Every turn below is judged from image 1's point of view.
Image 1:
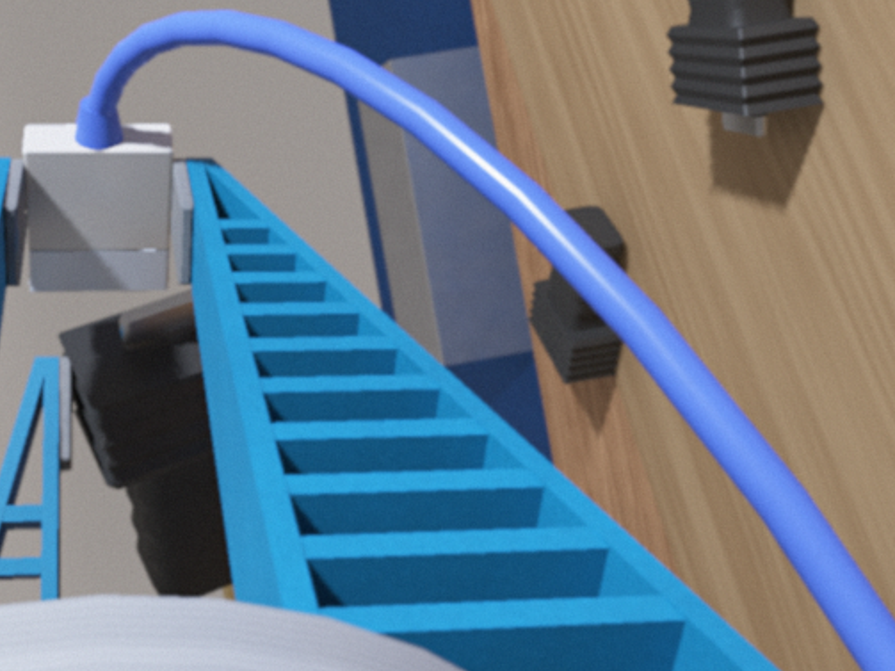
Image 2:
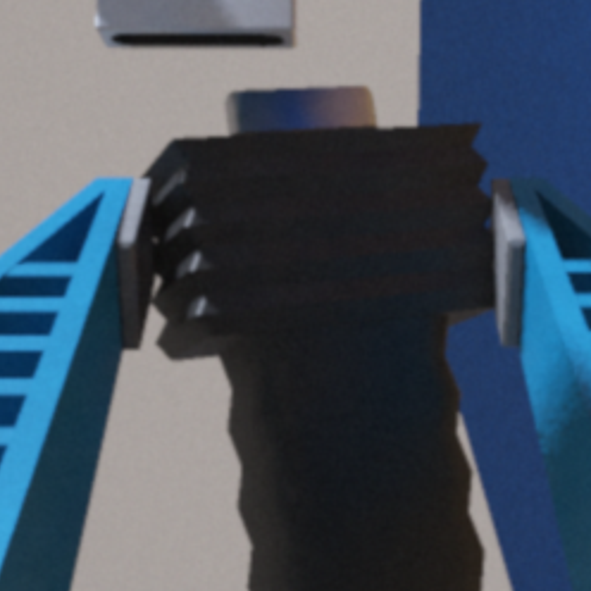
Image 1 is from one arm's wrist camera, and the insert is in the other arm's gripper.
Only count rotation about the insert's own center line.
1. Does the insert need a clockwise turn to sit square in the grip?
Yes
